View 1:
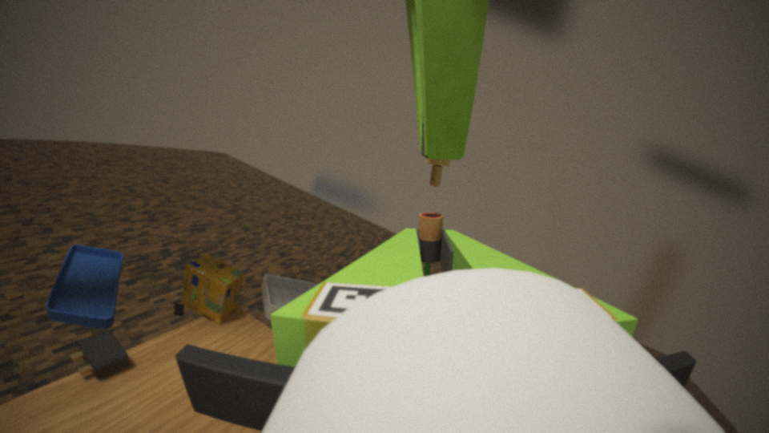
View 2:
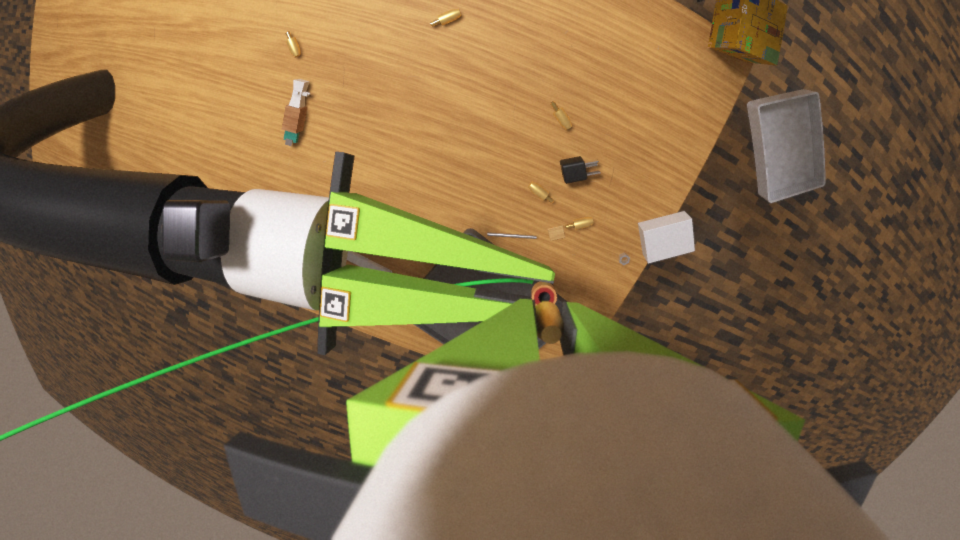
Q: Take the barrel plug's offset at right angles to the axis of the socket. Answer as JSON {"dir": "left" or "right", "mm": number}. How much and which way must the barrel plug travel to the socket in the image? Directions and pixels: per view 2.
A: {"dir": "right", "mm": 0.9}
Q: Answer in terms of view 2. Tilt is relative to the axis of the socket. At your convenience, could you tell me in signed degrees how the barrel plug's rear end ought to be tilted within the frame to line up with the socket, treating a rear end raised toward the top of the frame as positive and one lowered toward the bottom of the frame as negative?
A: +5°
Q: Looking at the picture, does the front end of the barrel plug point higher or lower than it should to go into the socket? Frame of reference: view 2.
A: higher
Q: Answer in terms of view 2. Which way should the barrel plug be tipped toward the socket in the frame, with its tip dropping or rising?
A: dropping
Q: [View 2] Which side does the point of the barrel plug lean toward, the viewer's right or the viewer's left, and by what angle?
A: The viewer's left, 3°
